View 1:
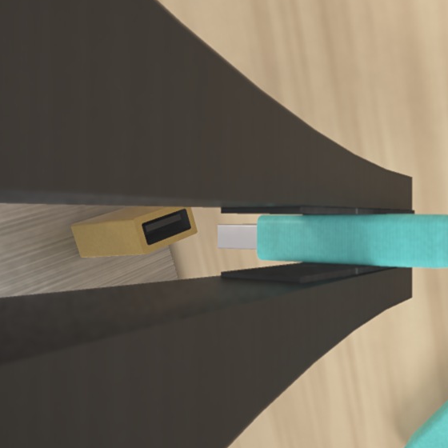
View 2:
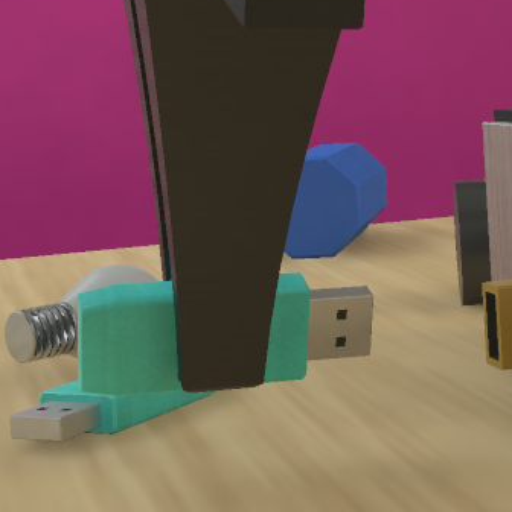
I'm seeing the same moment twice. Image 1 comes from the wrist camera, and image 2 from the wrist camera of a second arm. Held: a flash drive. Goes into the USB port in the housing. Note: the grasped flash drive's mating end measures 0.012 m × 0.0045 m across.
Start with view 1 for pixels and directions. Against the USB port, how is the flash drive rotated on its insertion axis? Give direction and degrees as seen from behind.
Clockwise 16.3°
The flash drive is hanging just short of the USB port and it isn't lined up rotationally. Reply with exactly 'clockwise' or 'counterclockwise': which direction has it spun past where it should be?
clockwise
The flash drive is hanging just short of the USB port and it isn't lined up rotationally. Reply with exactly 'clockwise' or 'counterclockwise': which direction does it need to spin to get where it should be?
counterclockwise
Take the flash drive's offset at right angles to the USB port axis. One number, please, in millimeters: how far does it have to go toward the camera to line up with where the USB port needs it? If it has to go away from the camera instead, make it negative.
-2.8 mm
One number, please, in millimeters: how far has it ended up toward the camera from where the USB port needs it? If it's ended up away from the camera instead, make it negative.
+2.8 mm
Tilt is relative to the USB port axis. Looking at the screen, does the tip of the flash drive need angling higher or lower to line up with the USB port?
Lower
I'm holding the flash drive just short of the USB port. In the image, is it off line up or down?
down
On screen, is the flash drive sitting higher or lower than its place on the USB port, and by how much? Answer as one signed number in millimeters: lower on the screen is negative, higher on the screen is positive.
-3.0 mm
